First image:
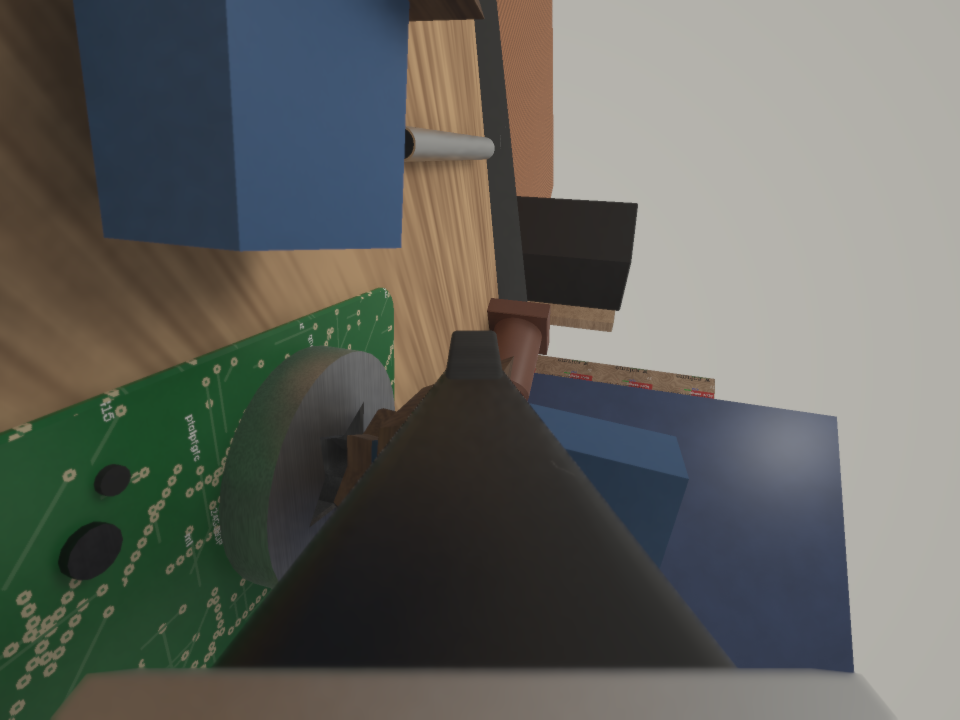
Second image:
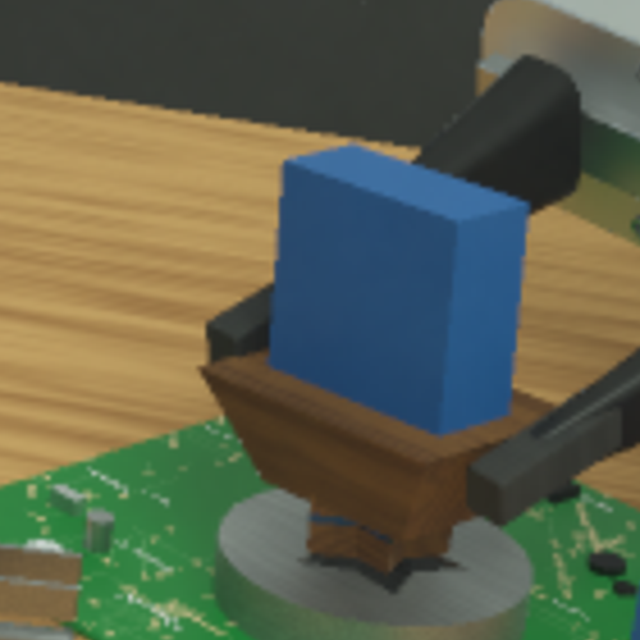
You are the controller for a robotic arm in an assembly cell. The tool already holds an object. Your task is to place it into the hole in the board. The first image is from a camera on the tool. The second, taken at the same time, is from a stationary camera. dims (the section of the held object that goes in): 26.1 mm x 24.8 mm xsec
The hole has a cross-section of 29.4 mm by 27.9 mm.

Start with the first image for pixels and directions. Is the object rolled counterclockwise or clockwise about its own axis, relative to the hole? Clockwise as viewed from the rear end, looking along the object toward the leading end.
clockwise
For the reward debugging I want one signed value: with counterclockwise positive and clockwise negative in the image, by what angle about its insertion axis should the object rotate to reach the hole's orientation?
2°
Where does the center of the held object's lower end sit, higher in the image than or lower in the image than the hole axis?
higher
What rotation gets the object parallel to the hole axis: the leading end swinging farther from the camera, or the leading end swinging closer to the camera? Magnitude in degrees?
farther, 2 degrees
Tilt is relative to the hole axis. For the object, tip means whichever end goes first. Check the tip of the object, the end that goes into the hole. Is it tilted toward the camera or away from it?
Toward the camera
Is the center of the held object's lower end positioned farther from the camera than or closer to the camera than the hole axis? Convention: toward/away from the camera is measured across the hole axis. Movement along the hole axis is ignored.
farther
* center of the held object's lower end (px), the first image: (361, 460)
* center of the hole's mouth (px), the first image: (346, 468)
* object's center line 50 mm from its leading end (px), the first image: (564, 515)
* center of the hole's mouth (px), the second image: (375, 552)
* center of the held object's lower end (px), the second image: (373, 544)
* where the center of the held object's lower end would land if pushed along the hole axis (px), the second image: (371, 558)
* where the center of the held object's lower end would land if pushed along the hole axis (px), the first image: (351, 458)
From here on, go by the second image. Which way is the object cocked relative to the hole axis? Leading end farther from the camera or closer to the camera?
closer
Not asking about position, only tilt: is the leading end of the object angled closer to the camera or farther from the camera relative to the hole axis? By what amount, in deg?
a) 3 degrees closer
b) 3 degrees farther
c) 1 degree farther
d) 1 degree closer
a
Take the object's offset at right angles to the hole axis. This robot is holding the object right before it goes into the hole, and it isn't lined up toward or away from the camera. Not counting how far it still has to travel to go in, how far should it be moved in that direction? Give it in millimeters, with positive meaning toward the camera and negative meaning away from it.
-2.8 mm
